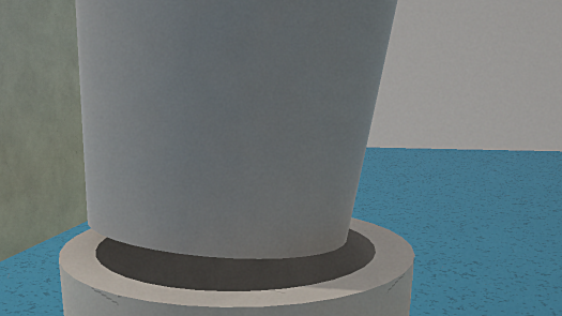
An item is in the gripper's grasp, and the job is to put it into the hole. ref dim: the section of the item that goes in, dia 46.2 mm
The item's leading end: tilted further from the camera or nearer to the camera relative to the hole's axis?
nearer

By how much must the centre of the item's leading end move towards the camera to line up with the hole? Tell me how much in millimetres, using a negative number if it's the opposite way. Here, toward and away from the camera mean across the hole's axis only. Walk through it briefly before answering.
Leading end at (216, 225), hole at (233, 244)
Gap along the axis ≈ 2.4 mm
Pushed straight in, it lands at (216, 238)
Its miss has a component of 5.8 px further from the camera
Scale that way ≈ 1.52 px/mm
Offset = 5.8 / 1.52 = 3.8 mm
Answer: 3.8

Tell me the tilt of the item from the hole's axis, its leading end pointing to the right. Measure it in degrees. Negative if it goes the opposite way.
-5
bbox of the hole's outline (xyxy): [95, 212, 375, 291]
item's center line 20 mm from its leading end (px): (225, 111)
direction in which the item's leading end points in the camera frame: [-0.06, 0.96, 0.29]
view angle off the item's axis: 78 degrees
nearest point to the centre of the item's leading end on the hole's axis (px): (233, 231)
